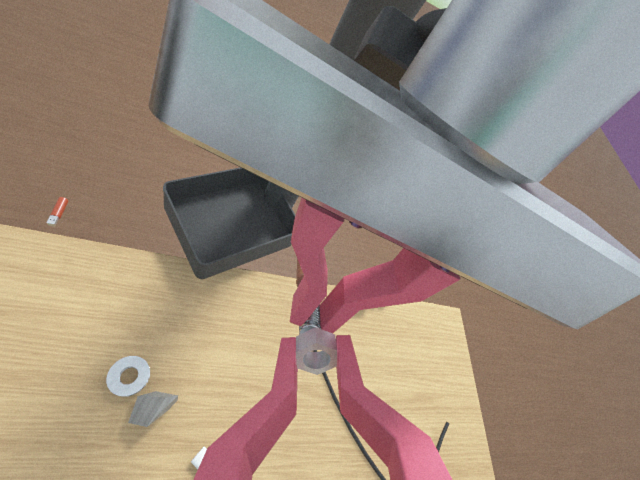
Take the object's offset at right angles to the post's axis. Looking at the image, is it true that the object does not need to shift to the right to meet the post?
Yes

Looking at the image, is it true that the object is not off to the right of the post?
No
